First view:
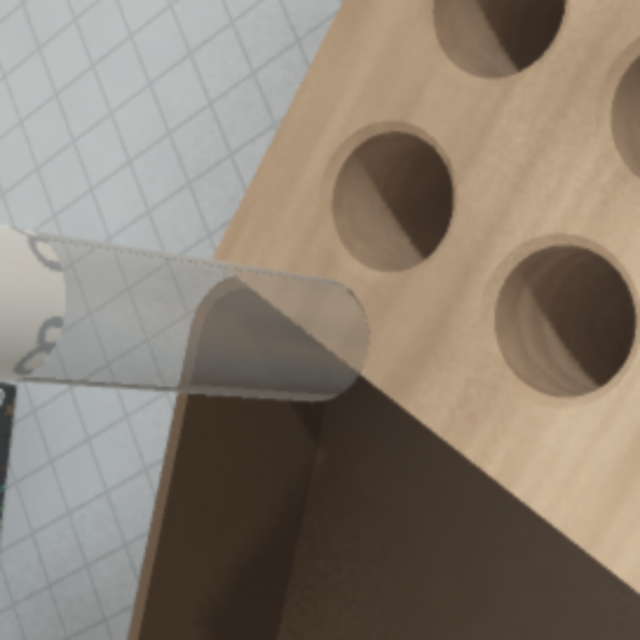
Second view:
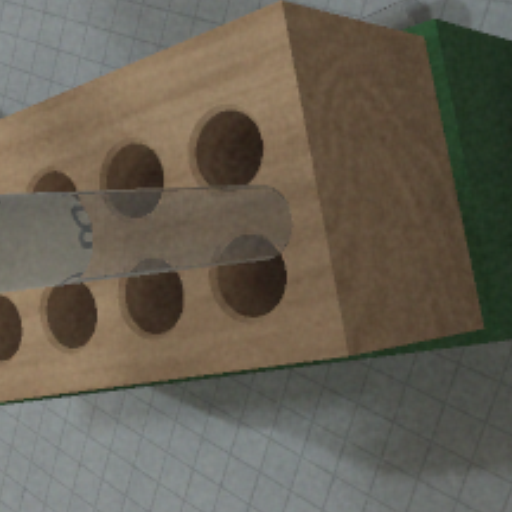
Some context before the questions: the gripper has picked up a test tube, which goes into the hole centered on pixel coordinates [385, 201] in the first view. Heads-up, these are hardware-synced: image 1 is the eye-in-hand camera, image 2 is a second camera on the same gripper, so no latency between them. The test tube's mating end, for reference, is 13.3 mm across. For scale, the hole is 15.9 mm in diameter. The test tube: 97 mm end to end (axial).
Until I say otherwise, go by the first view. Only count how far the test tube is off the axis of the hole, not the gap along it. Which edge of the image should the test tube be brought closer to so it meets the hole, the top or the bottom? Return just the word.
top

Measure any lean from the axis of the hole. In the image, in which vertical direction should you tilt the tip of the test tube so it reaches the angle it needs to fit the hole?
Up

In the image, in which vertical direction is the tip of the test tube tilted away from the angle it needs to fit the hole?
Down

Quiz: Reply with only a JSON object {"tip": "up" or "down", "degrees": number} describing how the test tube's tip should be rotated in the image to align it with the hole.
{"tip": "up", "degrees": 3}
